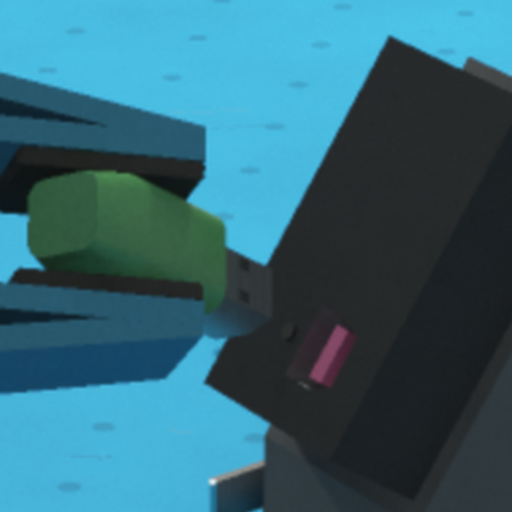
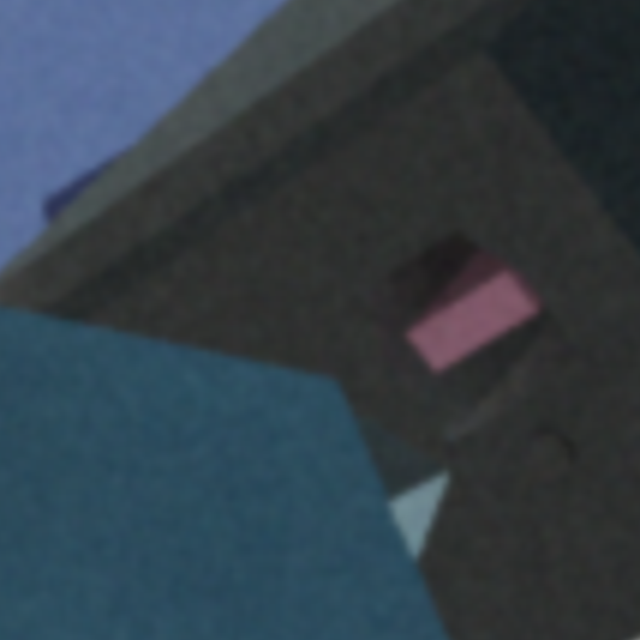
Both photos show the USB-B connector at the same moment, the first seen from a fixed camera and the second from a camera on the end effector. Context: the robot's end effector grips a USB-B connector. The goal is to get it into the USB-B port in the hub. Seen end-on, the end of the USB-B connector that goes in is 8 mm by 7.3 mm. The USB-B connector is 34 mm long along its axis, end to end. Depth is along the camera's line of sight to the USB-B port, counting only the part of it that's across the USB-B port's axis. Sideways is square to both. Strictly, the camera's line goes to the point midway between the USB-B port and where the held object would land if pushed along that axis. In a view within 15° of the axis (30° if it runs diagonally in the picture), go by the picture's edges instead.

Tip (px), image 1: [245, 299]
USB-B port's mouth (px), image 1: [323, 351]
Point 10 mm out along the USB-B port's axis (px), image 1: [259, 319]
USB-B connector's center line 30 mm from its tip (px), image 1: [87, 226]
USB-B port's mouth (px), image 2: [463, 331]
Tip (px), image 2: [356, 503]
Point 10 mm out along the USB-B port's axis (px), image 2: [367, 441]
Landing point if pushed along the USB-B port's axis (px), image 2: [468, 370]
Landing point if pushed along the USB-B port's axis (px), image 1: [320, 338]

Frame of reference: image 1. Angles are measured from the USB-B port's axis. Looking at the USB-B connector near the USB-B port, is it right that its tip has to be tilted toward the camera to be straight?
Yes

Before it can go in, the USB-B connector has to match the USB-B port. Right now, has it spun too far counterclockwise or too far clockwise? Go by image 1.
counterclockwise

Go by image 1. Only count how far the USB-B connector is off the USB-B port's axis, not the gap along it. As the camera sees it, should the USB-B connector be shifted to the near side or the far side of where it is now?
the near side

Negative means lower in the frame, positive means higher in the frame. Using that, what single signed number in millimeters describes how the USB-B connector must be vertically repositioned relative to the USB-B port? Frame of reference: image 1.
-1 mm

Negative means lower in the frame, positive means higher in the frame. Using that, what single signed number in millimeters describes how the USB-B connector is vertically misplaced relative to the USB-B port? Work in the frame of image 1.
+1 mm

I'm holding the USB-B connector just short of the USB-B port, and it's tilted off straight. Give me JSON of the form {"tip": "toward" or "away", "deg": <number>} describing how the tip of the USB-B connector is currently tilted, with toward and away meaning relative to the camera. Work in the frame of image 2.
{"tip": "away", "deg": 4.5}

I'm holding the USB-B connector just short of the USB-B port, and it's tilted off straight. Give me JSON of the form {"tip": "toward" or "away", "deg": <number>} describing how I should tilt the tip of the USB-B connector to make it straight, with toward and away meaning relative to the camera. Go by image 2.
{"tip": "toward", "deg": 4.5}
